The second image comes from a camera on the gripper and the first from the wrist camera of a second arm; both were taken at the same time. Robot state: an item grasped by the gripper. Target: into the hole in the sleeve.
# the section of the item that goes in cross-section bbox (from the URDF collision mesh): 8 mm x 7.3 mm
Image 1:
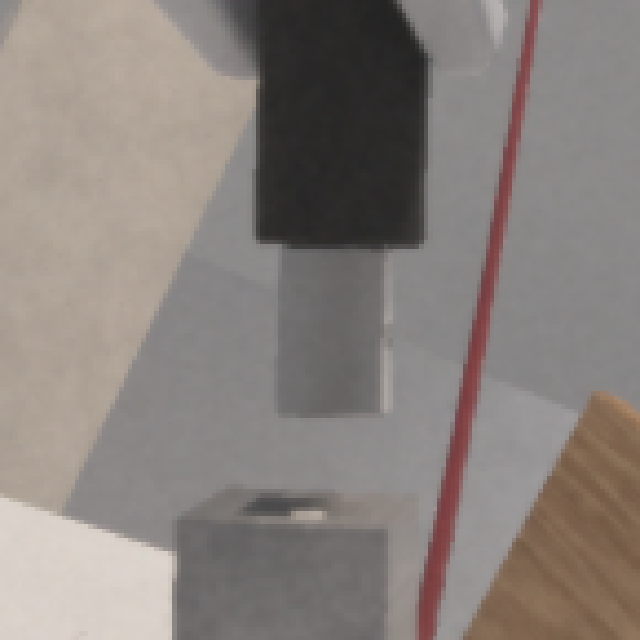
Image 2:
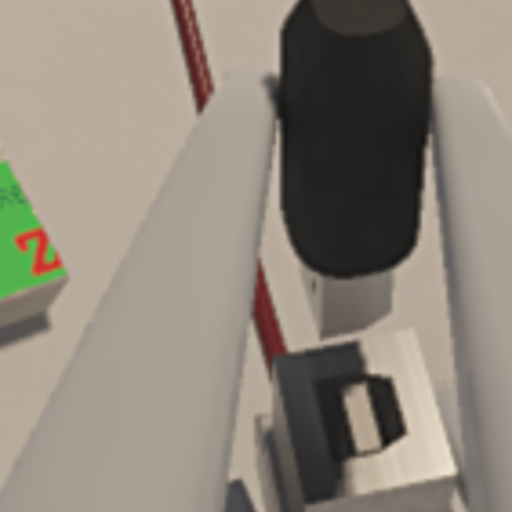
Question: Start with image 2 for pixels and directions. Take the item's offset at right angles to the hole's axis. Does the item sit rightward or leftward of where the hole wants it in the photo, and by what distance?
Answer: Leftward, 2.1 mm

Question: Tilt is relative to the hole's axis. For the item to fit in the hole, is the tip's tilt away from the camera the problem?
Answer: No

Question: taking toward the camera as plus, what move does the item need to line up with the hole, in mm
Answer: +8.6 mm

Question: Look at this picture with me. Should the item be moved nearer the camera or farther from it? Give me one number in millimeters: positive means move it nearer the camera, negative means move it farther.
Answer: +8.6 mm
